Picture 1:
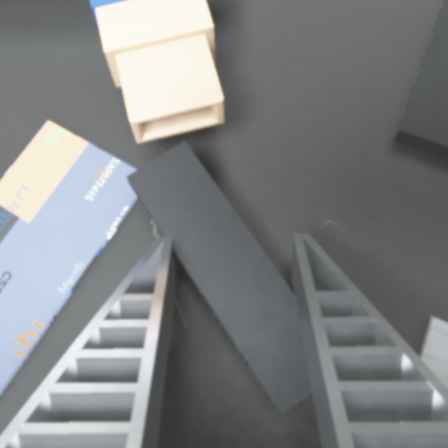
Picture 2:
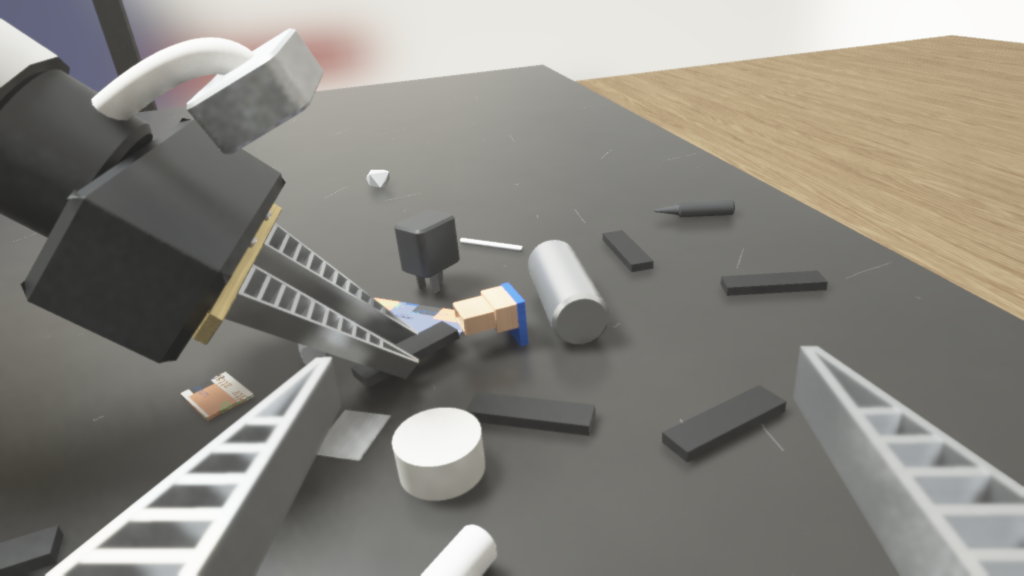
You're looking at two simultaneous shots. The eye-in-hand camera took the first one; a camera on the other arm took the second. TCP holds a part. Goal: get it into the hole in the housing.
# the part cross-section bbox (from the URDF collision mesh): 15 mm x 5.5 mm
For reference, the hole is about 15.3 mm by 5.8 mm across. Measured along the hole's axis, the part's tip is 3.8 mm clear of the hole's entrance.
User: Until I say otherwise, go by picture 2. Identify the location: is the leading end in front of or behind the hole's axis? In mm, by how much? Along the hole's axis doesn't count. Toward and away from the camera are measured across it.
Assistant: 10.2 mm behind

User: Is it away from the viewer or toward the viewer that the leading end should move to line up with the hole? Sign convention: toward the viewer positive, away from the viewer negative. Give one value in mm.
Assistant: 10.2

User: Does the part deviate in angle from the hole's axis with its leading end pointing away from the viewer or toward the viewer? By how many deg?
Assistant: 16° away

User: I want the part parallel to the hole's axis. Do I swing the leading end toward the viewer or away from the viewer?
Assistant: toward

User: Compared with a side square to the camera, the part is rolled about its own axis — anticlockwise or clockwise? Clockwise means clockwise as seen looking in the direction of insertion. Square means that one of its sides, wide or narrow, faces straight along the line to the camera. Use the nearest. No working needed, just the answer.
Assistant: clockwise

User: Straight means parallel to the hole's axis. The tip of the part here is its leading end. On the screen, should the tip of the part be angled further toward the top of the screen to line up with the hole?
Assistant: No

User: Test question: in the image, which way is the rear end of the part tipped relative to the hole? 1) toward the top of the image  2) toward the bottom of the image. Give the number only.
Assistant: 2

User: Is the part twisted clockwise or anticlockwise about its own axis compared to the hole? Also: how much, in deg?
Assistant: 0°

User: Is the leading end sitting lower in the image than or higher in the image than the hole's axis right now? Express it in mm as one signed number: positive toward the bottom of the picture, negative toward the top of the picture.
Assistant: 4.2
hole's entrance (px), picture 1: x=179, y=122
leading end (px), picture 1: x=156, y=163
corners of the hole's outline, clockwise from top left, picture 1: x=141, y=124, x=213, y=107, x=214, y=120, x=145, y=137
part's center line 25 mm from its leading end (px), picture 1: x=219, y=255
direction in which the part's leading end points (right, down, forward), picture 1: [-0.54, -0.77, 0.34]
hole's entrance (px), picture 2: x=459, y=319
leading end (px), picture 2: x=450, y=329
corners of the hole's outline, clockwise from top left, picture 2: x=454, y=308, x=462, y=320, x=464, y=330, x=455, y=317
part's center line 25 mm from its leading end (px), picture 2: x=412, y=349
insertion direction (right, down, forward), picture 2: [0.93, -0.23, 0.28]
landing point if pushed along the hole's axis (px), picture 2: x=457, y=327
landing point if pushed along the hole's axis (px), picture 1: x=153, y=148

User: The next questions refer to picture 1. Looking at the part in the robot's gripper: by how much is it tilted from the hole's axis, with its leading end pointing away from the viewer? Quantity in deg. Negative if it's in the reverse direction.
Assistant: -3
